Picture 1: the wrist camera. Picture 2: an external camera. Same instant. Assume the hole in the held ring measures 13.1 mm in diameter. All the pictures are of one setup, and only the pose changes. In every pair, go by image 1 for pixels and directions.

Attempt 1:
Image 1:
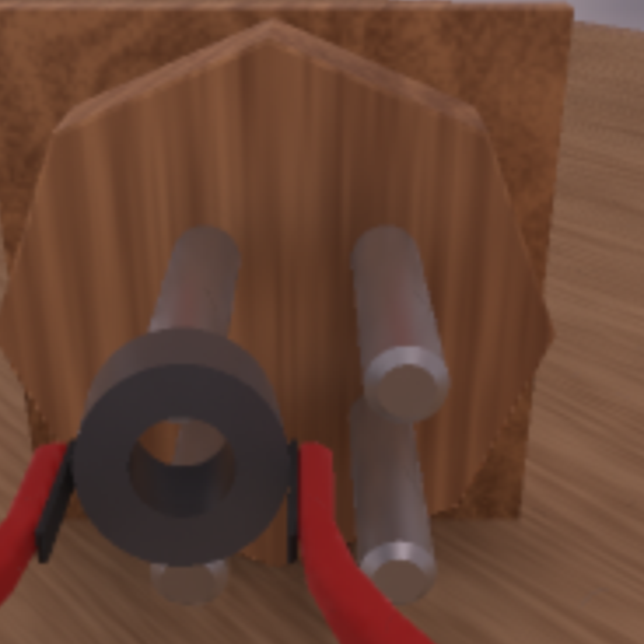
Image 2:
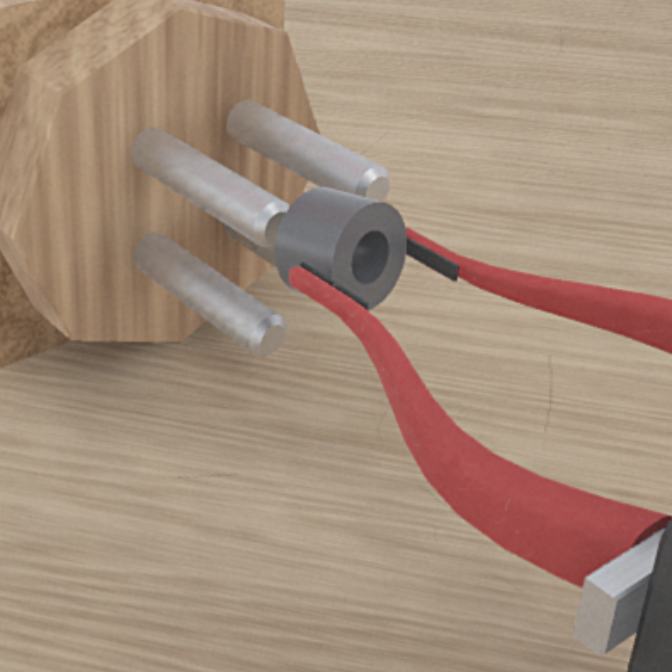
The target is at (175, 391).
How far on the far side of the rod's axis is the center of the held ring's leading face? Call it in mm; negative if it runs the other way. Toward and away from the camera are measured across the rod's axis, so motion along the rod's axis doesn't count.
-1

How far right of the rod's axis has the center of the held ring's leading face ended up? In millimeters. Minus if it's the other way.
2

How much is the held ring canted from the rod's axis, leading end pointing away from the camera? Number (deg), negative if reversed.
10

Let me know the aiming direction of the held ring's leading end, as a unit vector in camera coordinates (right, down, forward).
[-0.10, -0.36, 0.93]

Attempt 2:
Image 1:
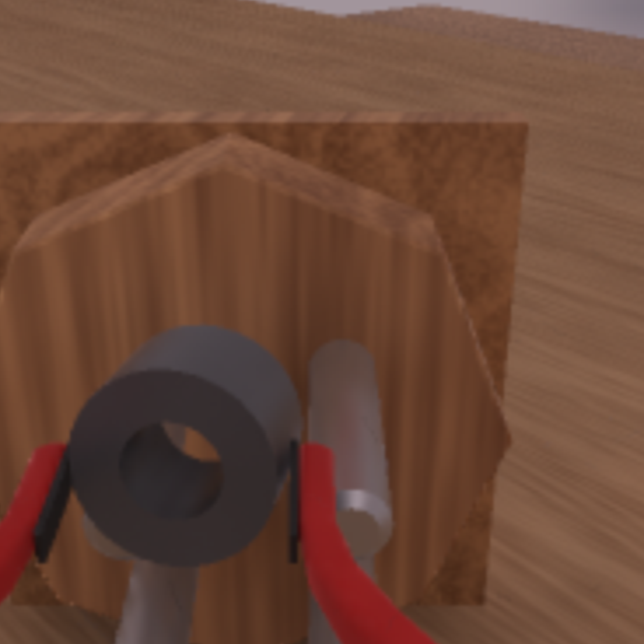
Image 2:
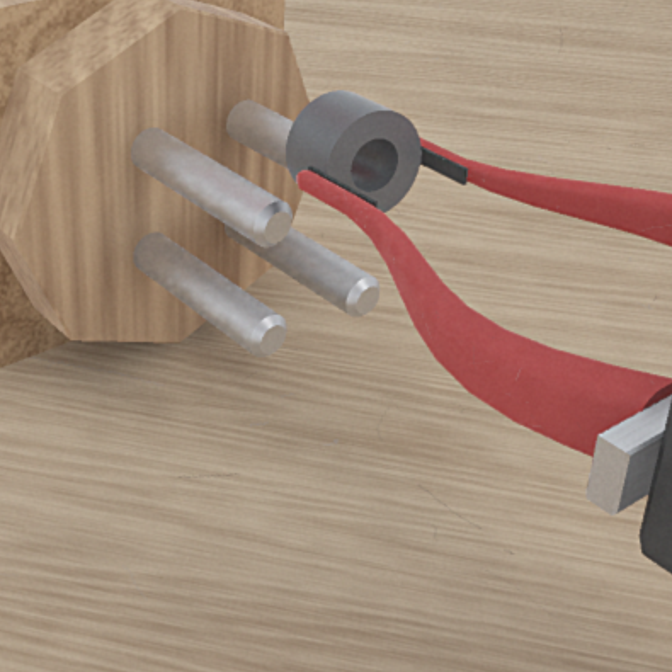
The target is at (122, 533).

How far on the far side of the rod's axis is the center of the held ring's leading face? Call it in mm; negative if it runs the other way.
-23

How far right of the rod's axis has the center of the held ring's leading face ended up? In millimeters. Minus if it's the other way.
8

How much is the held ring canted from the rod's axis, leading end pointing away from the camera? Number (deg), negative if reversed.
3

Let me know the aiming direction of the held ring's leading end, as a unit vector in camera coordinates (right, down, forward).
[0.16, -0.41, 0.90]

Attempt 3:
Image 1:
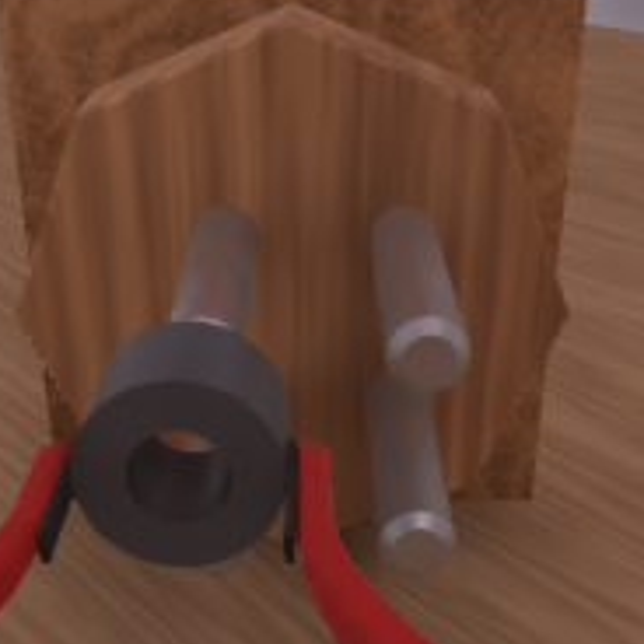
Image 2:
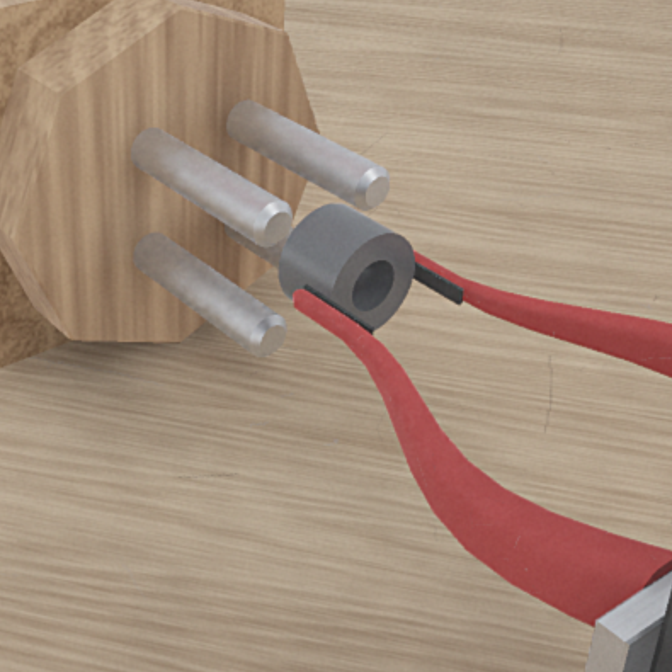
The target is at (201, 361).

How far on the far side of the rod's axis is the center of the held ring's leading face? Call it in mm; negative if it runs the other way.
0

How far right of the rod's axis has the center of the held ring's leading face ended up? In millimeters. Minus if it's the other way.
0

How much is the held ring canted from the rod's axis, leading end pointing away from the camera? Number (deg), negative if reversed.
0

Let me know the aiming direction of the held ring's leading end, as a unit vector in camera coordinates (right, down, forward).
[0.00, -0.50, 0.87]

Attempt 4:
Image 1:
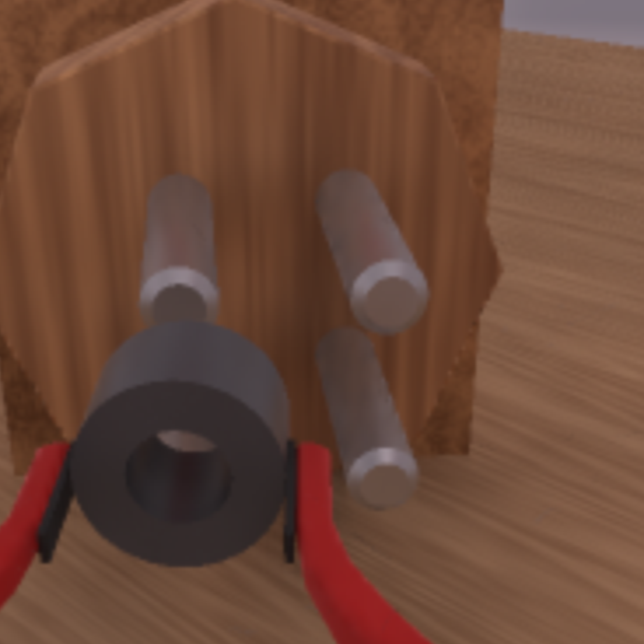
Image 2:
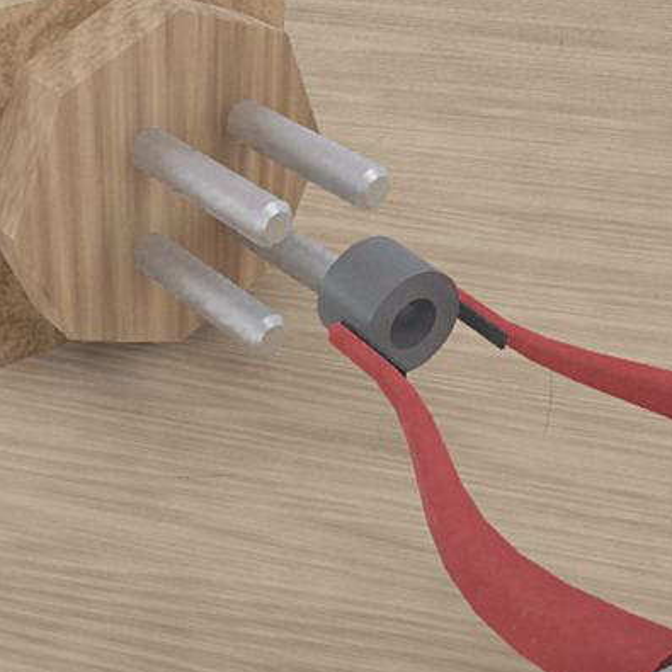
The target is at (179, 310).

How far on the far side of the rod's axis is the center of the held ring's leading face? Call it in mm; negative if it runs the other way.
3

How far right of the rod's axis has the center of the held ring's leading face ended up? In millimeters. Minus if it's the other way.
2

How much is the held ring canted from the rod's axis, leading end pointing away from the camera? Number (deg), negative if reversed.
-1

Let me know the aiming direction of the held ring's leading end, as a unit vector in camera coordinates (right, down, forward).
[0.00, -0.50, 0.87]

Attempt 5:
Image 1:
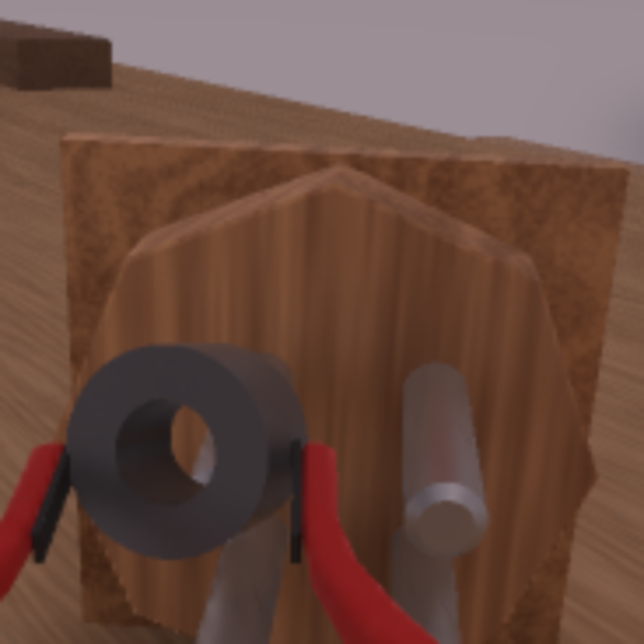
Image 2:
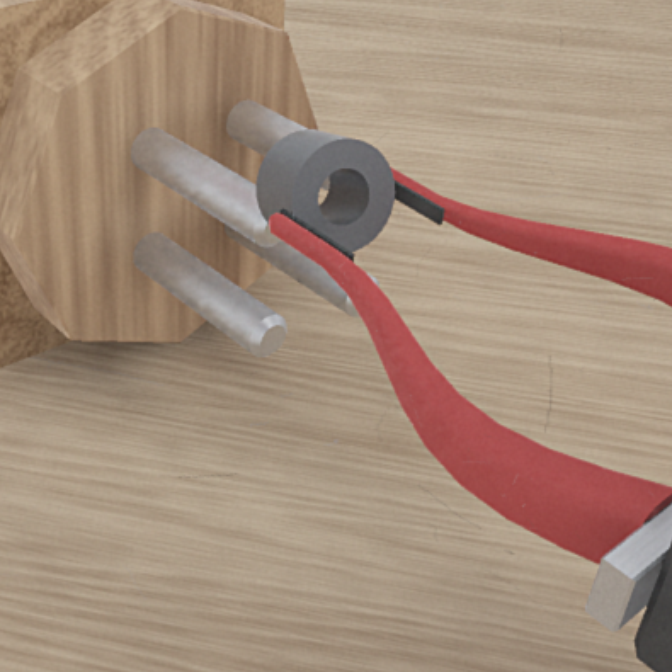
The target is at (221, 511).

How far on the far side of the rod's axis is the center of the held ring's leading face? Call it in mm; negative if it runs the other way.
-15

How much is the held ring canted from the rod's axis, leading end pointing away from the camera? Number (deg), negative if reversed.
12

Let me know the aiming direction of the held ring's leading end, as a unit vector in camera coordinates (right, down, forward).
[0.25, -0.13, 0.96]
